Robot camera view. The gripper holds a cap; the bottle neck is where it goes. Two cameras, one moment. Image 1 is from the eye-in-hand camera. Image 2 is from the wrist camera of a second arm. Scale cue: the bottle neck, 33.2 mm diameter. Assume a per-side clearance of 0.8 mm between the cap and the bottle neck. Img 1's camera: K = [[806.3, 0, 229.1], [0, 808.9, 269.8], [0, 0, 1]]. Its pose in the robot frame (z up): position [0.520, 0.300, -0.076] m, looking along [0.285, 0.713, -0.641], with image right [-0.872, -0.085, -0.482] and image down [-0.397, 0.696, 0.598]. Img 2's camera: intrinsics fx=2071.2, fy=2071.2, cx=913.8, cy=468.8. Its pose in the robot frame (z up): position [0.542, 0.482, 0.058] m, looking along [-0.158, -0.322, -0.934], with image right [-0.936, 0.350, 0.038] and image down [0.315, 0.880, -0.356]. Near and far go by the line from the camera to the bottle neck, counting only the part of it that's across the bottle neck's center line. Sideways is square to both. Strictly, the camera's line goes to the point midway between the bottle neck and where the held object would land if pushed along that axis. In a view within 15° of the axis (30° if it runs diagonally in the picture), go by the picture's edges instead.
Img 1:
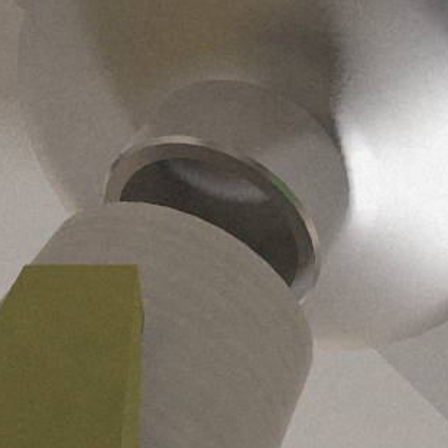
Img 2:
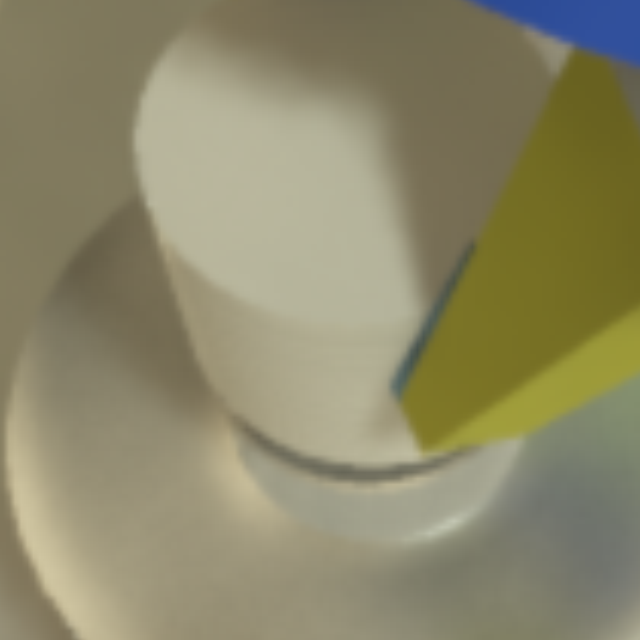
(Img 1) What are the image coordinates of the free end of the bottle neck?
[205, 239]
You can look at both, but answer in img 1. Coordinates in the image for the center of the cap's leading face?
[175, 317]
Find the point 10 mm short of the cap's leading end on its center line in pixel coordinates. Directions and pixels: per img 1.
[142, 373]
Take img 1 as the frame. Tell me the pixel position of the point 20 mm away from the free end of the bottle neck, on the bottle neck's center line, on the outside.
[144, 341]
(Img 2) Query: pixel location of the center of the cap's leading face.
[379, 299]
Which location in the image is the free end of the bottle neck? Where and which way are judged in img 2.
[371, 348]
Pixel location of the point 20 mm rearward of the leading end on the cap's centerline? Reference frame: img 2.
[365, 199]
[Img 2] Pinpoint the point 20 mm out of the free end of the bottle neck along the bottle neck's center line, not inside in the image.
[356, 260]
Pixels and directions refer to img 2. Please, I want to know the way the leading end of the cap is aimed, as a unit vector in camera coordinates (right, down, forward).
[-0.17, 0.39, 0.90]
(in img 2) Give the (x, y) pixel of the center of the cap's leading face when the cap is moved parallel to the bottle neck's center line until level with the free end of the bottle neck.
[387, 356]
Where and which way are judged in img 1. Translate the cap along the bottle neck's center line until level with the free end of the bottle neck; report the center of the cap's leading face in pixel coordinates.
[214, 249]
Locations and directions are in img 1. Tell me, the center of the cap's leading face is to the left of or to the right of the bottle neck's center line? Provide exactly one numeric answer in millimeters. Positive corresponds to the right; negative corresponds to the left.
2
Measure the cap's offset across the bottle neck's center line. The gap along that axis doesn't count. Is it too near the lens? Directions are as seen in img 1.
No
